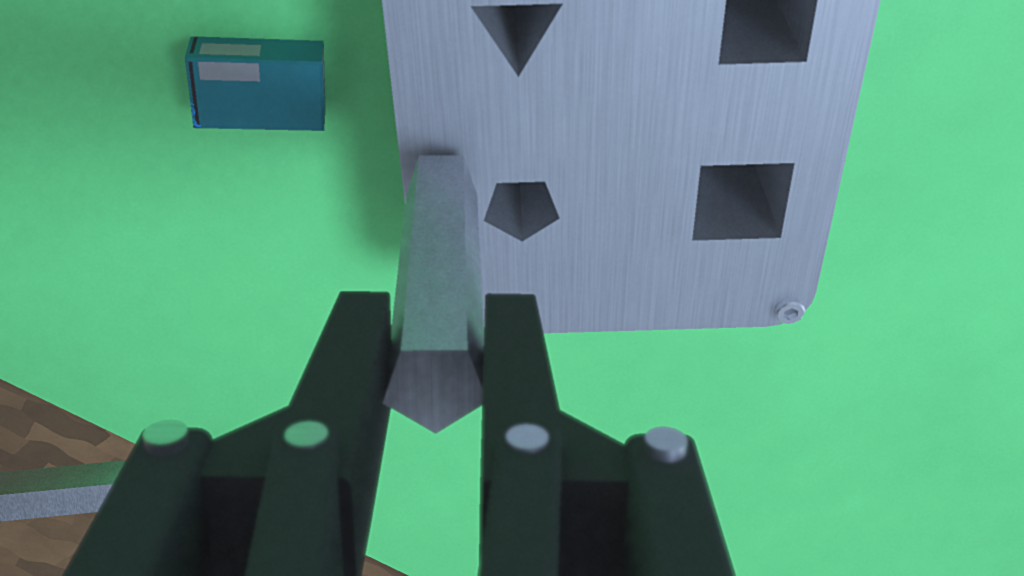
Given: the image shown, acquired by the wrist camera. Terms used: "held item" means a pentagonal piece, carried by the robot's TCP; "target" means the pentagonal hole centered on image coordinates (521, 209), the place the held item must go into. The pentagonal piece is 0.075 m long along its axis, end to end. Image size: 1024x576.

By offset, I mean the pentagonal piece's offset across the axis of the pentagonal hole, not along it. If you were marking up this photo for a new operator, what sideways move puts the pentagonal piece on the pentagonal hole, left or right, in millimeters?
Right, 16.4 mm
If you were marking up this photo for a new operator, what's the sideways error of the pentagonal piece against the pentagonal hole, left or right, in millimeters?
Left, 16.4 mm
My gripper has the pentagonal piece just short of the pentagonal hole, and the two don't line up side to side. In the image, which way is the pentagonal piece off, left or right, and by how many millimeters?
Left, 16.4 mm
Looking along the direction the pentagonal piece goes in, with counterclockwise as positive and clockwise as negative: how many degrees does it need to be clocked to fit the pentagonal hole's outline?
3°
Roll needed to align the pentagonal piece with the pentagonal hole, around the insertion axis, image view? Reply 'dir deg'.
ccw 3
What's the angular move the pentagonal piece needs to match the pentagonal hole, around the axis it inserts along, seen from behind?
3 degrees counterclockwise
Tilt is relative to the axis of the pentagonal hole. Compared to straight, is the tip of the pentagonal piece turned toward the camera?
No
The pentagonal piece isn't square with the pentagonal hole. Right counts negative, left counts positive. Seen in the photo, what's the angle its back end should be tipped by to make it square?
2°
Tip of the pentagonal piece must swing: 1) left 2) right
2
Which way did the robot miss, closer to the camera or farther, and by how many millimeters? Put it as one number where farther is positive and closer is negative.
-8.9 mm
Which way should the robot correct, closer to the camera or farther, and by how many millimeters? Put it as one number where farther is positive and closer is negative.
+8.9 mm
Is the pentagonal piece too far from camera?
No
